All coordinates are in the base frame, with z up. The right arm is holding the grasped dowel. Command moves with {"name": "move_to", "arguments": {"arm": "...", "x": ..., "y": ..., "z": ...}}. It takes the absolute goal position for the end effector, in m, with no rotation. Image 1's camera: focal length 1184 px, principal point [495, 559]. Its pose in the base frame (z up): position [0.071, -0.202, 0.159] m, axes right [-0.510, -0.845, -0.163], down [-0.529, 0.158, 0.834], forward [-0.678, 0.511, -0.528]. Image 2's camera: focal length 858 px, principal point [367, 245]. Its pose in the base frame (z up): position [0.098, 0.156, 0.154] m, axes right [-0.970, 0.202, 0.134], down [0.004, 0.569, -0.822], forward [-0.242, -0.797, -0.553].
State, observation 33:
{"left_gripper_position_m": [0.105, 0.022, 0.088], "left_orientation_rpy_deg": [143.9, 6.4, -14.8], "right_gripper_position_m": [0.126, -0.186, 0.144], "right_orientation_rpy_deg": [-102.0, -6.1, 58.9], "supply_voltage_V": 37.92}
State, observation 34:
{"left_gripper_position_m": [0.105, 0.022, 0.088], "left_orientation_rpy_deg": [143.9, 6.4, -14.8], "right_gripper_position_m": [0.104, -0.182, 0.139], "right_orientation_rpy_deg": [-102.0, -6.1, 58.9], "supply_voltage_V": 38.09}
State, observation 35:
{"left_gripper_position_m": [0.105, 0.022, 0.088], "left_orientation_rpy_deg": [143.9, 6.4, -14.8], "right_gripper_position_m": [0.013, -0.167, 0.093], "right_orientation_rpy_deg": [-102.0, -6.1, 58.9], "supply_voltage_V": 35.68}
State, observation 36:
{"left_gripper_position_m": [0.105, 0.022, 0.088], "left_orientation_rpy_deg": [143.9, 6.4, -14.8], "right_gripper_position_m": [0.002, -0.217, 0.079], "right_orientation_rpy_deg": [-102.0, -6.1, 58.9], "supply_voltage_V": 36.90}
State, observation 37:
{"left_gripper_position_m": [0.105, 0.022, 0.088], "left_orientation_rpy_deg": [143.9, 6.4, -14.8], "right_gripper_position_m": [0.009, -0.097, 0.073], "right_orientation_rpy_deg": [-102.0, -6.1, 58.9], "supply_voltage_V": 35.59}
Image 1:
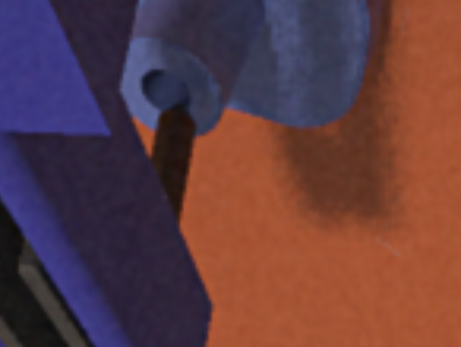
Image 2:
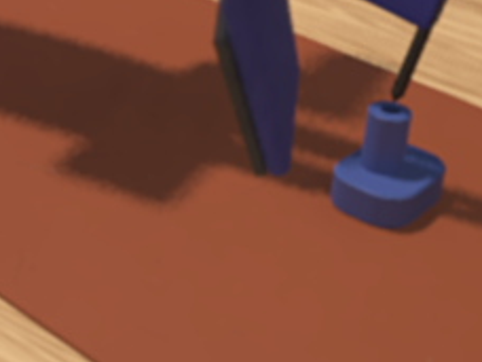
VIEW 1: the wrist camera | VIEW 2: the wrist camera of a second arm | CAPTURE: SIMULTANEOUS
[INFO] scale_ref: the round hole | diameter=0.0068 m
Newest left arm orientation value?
[143.9, 6.4, -14.8]
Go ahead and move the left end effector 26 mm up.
{"name": "move_to", "arguments": {"arm": "left", "x": 0.105, "y": 0.022, "z": 0.114}}
